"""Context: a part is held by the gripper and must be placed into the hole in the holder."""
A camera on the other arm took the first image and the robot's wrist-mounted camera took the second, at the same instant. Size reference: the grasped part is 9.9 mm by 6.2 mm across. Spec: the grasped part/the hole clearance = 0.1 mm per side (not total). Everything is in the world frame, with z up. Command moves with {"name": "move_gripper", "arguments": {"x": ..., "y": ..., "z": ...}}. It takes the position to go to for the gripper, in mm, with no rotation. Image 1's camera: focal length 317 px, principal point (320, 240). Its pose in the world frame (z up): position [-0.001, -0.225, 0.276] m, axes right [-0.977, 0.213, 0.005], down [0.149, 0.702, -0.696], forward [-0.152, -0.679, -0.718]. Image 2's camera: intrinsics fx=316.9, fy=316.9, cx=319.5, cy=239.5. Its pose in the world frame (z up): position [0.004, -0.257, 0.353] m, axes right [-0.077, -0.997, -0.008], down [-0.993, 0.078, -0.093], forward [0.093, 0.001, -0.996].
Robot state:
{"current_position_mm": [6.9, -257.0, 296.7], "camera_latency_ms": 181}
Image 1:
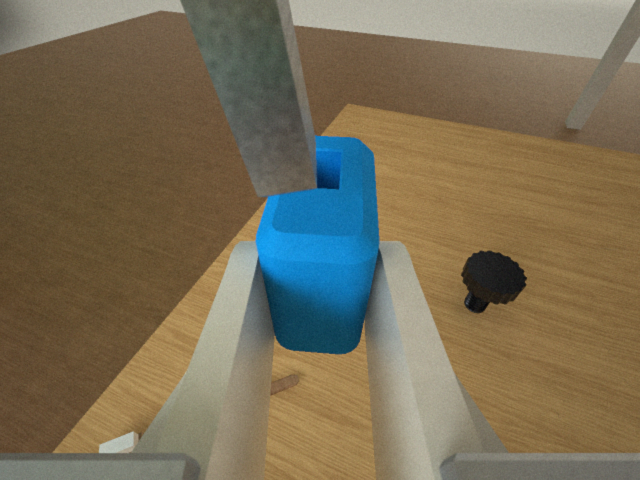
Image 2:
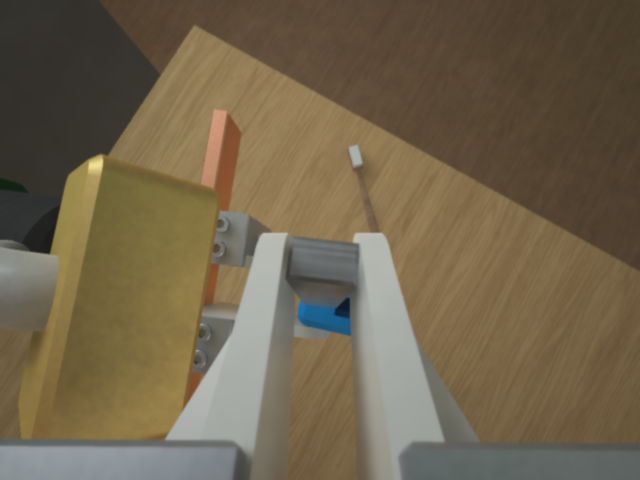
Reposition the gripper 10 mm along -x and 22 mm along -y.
{"name": "move_gripper", "arguments": {"x": -3.1, "y": -279.0, "z": 296.7}}
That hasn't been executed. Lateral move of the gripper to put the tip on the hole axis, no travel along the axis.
{"name": "move_gripper", "arguments": {"x": 1.5, "y": -266.4, "z": 296.7}}
